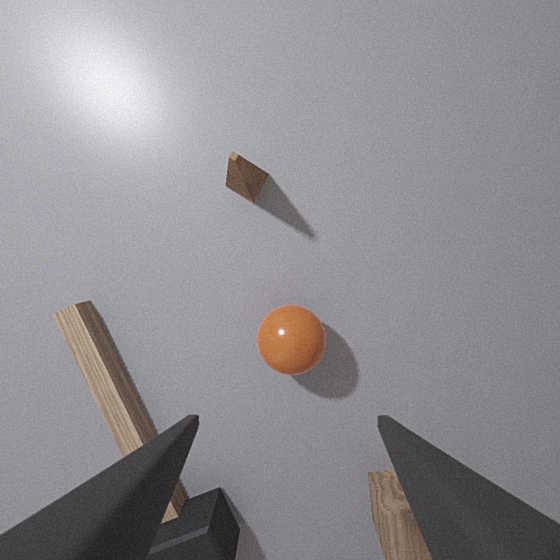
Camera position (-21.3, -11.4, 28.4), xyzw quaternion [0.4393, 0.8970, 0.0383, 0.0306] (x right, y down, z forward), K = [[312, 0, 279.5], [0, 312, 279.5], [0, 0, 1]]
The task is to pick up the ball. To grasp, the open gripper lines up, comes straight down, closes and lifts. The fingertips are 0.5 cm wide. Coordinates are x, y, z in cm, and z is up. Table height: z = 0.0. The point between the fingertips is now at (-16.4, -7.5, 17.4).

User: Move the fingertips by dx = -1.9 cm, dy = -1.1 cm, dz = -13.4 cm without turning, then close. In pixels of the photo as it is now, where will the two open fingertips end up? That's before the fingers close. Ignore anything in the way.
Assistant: (248, 302) and (332, 302)

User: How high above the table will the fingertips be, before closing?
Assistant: 3.9 cm

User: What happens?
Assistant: The fingers miss it, and close on air.

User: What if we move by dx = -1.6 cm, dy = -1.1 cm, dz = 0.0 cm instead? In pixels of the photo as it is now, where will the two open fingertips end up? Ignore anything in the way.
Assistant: (201, 371) and (382, 371)

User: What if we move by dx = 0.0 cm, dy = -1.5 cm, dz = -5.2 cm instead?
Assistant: (203, 351) and (327, 351)
